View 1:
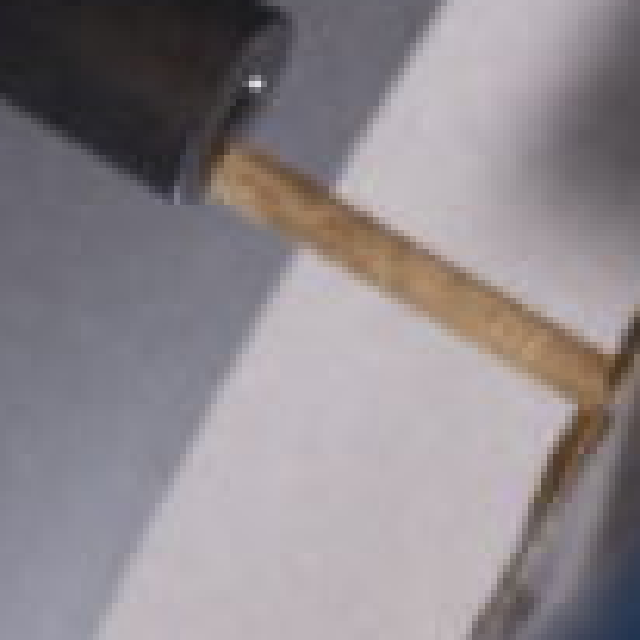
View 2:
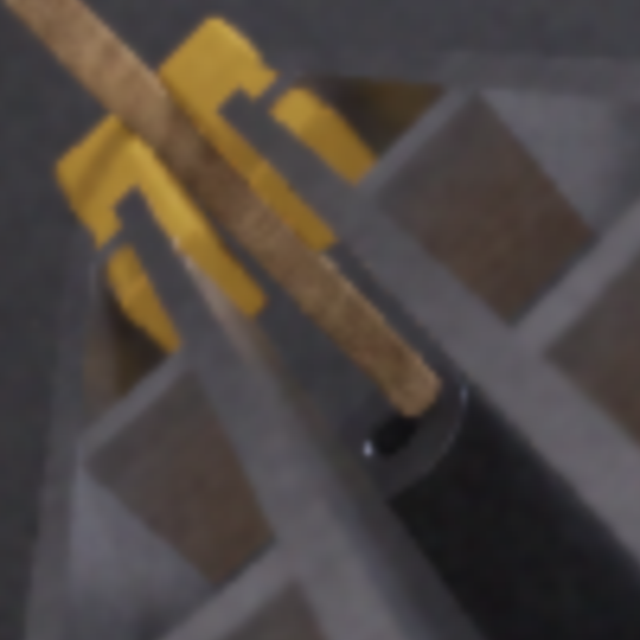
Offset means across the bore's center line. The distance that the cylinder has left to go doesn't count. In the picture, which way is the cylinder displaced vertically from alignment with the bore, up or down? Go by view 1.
Down

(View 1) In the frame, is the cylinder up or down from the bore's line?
It's down from the line in the frame.

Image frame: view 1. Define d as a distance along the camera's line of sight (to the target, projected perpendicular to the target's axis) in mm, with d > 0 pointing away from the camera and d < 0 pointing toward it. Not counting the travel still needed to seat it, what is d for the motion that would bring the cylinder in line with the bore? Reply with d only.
-2.1

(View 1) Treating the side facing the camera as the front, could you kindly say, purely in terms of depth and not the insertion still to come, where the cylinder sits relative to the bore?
Behind it

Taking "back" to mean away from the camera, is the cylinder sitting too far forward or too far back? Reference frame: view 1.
too far back
